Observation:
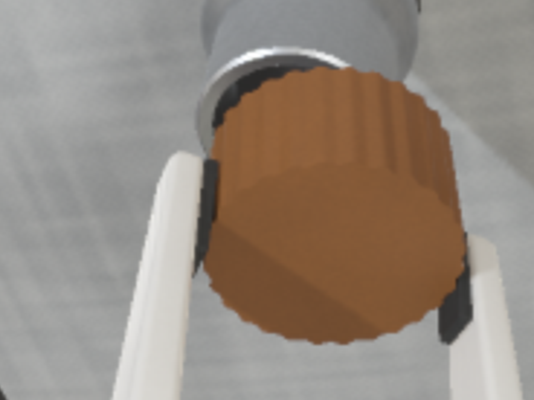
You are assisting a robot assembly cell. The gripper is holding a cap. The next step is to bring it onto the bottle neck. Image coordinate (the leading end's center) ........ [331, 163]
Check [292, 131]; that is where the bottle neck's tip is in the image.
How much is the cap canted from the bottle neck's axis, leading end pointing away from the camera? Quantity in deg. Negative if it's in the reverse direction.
-1
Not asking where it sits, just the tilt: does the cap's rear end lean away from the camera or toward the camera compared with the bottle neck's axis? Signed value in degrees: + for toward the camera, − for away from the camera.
-1
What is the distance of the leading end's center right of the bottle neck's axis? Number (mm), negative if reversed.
5.7
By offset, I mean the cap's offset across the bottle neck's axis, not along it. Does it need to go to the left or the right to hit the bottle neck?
left
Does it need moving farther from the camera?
No.
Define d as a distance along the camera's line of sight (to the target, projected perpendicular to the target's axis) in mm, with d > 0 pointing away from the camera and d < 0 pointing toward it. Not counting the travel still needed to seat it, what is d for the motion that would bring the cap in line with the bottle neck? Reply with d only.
-2.2
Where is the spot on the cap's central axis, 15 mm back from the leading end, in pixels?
[333, 242]
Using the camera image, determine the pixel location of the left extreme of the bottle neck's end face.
[199, 118]
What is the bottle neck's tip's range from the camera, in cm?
16.4 cm
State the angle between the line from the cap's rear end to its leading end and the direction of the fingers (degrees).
5 deg
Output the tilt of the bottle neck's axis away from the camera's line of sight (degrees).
38 deg
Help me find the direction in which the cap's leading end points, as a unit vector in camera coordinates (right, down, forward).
[0.00, -0.54, 0.84]
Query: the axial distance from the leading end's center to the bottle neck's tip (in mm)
2.8 mm
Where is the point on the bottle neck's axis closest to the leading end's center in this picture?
[290, 144]
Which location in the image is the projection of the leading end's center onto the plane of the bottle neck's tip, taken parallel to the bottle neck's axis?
[332, 149]
